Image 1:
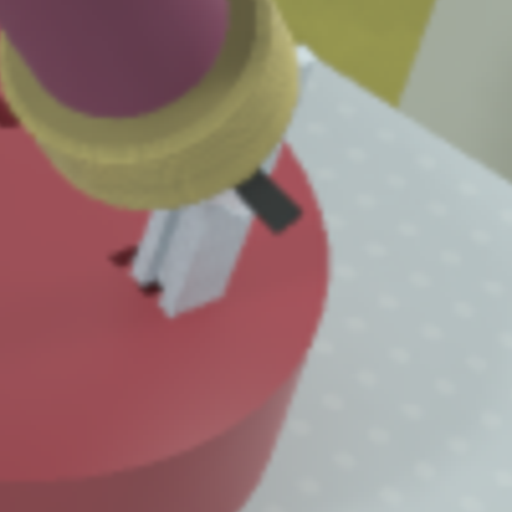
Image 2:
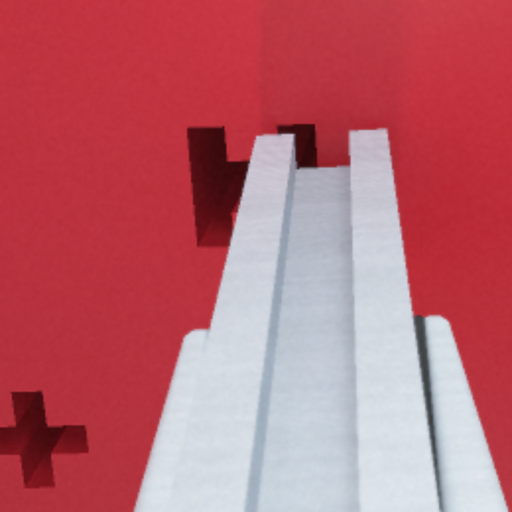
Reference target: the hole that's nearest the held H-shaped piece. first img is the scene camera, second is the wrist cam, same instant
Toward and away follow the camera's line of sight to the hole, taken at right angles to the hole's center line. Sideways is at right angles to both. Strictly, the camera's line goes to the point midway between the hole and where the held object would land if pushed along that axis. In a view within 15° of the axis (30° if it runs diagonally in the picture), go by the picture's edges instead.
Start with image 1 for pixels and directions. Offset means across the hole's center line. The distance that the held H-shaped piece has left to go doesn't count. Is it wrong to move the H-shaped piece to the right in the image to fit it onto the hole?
Yes

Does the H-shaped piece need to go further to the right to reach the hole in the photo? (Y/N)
N

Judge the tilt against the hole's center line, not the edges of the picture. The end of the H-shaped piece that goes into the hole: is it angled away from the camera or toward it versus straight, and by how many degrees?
Away from the camera, 4°

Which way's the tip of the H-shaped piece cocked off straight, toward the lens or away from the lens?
Away

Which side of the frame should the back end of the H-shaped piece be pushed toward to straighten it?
Left

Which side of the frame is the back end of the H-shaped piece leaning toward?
Right

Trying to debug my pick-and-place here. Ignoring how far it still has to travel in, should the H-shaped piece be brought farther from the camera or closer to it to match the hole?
Farther

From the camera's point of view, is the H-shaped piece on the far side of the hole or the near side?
The near side
